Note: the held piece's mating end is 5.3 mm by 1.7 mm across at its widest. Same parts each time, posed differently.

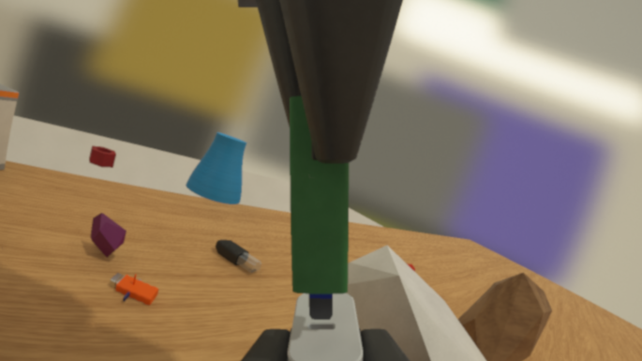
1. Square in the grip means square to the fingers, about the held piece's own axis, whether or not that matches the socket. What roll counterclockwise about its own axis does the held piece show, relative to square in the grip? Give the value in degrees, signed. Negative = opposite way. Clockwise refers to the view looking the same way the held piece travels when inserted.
-16
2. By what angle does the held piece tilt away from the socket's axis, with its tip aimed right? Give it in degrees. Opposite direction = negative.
0
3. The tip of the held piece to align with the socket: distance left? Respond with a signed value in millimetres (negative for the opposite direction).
0
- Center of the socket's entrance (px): (321, 326)
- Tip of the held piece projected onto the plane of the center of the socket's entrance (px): (321, 329)
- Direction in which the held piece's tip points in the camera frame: [0.00, 0.99, 0.10]

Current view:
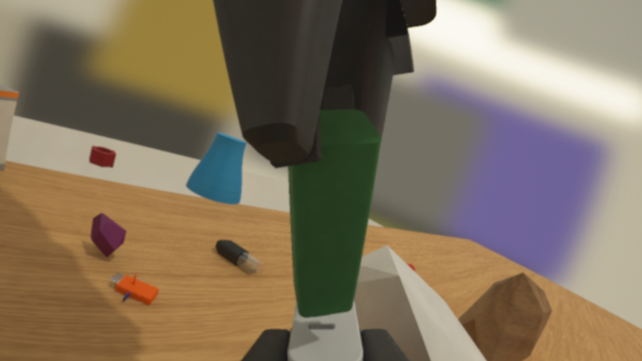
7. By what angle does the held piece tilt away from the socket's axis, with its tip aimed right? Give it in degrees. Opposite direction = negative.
-2
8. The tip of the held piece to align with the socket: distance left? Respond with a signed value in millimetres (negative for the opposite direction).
0
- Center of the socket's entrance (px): (321, 326)
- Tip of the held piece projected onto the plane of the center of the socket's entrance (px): (321, 322)
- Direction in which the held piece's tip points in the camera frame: [-0.04, 0.77, 0.63]

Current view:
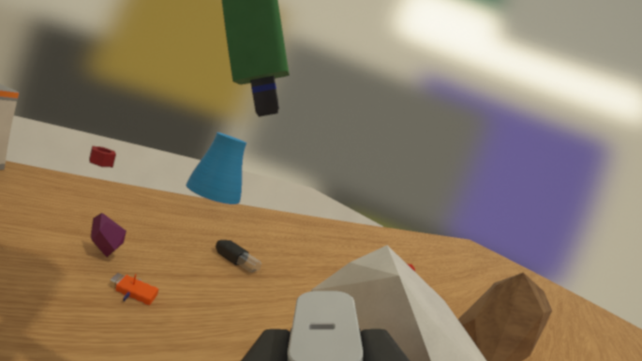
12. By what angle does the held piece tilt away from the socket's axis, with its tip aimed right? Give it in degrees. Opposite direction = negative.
9
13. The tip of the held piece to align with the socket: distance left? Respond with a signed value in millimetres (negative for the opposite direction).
-11
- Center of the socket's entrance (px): (321, 326)
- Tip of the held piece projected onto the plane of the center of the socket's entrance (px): (275, 315)
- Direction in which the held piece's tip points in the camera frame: [0.15, 0.95, 0.27]

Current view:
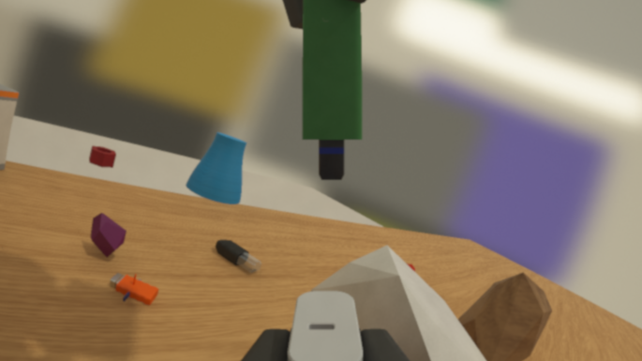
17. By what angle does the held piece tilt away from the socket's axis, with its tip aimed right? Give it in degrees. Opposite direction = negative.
0
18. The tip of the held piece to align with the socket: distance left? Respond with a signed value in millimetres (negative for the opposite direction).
2
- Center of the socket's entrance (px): (321, 326)
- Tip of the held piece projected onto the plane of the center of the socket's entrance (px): (330, 322)
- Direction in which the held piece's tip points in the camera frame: [0.00, 0.98, 0.18]

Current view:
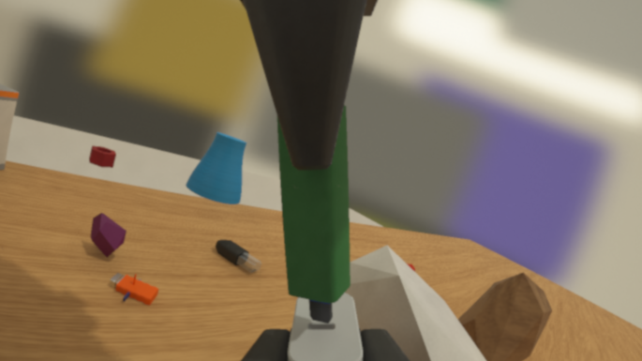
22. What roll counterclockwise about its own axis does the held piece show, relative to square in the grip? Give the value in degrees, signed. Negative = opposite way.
-25
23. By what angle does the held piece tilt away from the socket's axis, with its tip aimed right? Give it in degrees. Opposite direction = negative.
2
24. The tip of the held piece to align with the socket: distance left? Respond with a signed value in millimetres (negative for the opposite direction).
0
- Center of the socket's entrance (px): (321, 326)
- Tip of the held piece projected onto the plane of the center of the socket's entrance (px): (321, 325)
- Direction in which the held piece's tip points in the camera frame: [0.04, 0.98, 0.19]

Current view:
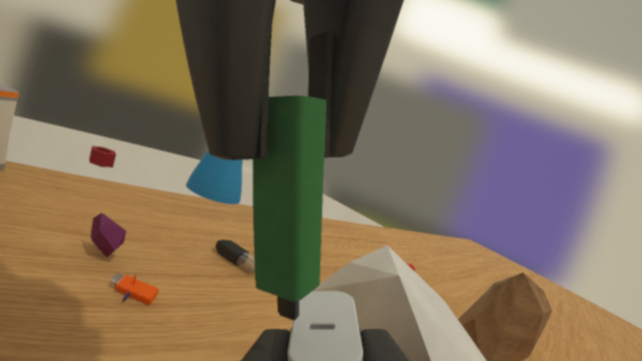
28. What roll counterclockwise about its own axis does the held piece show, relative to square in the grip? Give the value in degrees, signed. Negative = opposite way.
22
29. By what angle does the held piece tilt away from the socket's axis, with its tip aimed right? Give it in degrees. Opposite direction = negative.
-2
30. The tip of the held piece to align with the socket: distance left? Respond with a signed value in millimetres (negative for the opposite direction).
-8
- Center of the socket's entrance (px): (321, 326)
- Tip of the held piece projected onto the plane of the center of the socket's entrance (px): (288, 327)
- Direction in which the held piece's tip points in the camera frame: [-0.04, 0.98, 0.21]

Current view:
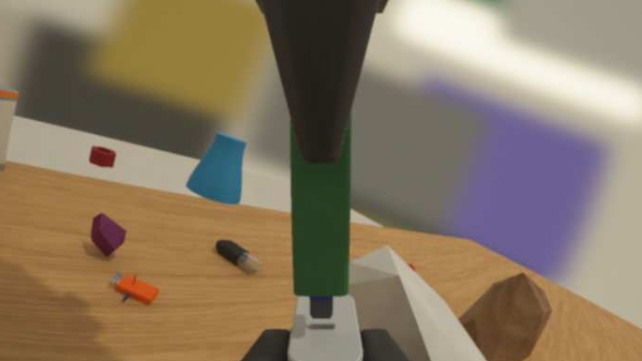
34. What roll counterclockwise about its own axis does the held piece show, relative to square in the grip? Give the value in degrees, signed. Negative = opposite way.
0
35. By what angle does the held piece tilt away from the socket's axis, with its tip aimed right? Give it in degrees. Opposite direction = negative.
0
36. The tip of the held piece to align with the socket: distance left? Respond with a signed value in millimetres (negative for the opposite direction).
0
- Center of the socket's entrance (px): (321, 326)
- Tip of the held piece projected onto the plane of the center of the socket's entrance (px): (321, 326)
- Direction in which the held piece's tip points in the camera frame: [0.00, 0.98, 0.18]

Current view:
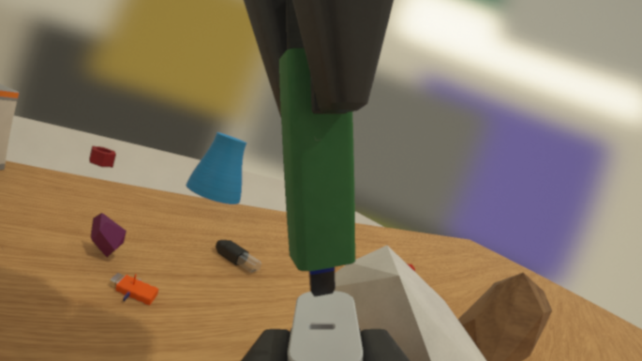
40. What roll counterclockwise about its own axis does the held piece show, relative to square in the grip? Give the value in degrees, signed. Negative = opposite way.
-5
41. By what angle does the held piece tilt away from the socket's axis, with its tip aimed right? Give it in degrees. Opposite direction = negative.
2
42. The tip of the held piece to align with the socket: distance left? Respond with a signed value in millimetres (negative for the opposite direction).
0
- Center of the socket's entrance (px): (321, 326)
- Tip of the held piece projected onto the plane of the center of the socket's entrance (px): (323, 335)
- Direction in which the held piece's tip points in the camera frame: [0.04, 0.98, 0.21]
